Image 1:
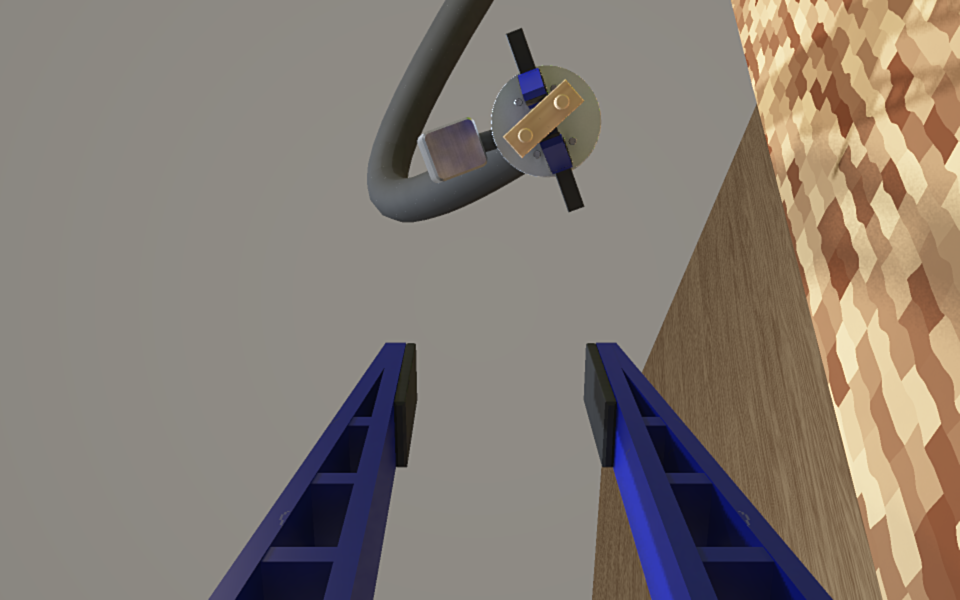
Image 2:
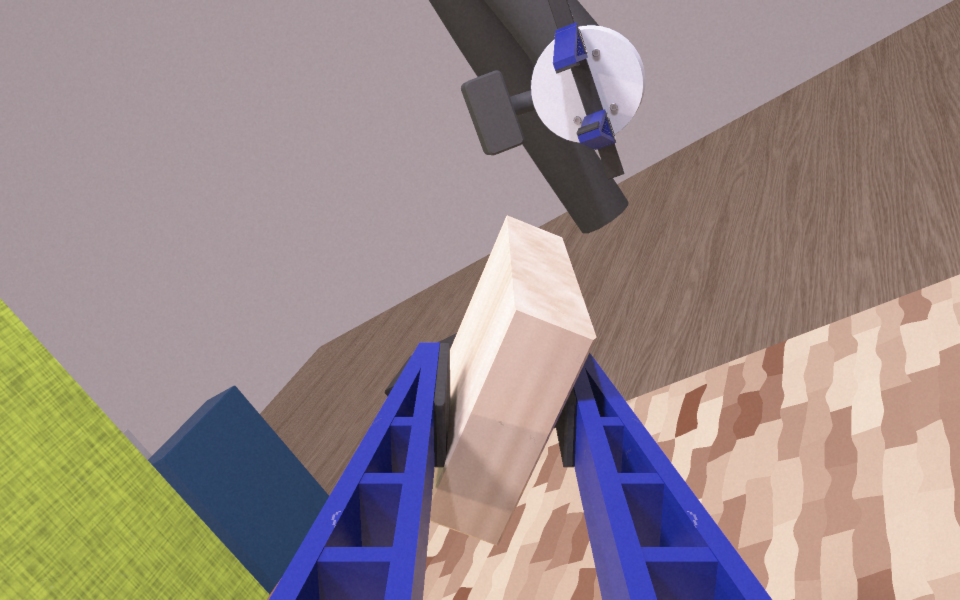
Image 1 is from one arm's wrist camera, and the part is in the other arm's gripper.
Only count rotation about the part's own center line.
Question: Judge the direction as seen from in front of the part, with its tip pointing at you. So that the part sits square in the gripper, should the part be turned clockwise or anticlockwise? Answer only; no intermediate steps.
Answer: Clockwise

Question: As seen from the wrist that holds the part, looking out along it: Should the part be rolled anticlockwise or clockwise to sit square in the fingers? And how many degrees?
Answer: Anticlockwise, 22°

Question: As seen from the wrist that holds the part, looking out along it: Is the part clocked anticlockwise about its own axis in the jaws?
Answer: No

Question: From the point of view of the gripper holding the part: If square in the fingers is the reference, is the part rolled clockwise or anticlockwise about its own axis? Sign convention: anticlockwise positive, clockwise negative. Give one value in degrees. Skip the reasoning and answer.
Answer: -22
